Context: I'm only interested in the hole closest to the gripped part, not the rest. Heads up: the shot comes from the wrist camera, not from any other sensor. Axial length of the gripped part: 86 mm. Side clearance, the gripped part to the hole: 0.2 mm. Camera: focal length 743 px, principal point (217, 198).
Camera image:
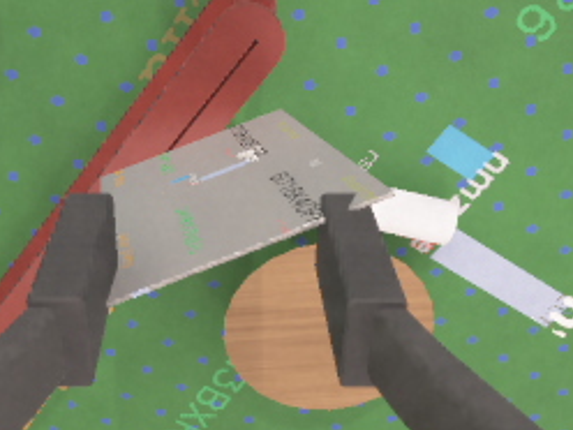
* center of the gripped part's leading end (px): (191, 144)
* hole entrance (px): (198, 114)
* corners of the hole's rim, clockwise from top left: (252, 42), (256, 44), (148, 179), (145, 177)
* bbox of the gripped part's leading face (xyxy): [105, 110, 276, 178]
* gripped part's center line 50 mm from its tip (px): (217, 193)
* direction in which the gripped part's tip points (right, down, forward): [-0.15, -0.28, 0.95]
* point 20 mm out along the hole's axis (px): (196, 142)
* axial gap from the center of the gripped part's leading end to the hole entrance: 9.3 mm
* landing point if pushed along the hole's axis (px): (192, 131)
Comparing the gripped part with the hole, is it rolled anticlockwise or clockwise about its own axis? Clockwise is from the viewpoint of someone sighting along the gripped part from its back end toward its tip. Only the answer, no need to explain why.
clockwise
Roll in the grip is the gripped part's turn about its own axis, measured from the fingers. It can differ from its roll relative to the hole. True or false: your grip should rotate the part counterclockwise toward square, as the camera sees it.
False
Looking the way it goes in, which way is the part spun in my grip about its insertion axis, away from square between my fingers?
Counterclockwise
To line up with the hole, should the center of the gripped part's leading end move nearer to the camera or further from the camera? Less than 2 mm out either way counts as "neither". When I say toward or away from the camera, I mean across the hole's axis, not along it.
nearer
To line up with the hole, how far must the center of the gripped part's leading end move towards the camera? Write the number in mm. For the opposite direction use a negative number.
5.5
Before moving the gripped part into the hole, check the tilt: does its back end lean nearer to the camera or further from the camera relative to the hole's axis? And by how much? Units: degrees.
nearer, 12 degrees
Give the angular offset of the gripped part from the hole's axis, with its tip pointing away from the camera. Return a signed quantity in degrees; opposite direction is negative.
12
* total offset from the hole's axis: 5.6 mm
